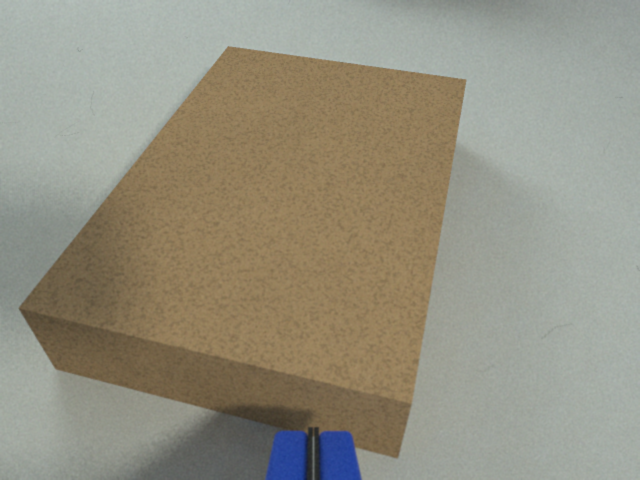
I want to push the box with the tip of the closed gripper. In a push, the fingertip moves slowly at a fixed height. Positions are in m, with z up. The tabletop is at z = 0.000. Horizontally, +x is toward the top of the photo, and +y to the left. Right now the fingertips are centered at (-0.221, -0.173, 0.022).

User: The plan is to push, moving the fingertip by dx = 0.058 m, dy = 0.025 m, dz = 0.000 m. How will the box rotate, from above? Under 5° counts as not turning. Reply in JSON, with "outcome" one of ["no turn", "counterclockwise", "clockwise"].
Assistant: {"outcome": "clockwise"}
